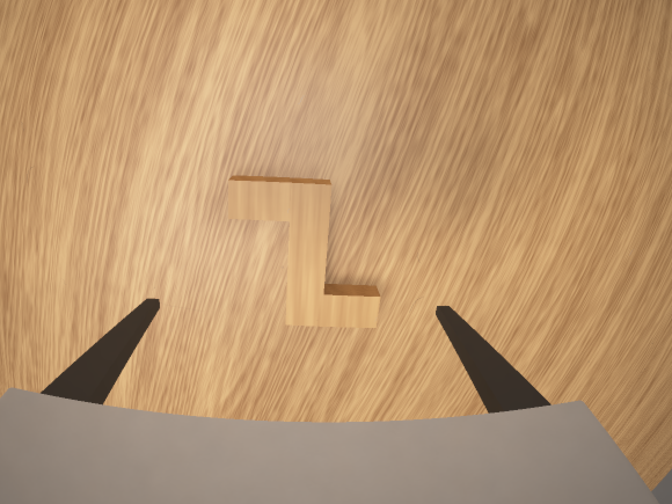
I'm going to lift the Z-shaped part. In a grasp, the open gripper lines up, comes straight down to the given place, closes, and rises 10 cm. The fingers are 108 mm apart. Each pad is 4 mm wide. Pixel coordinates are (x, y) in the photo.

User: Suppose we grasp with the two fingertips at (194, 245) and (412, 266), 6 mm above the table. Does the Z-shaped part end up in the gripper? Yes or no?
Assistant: Yes
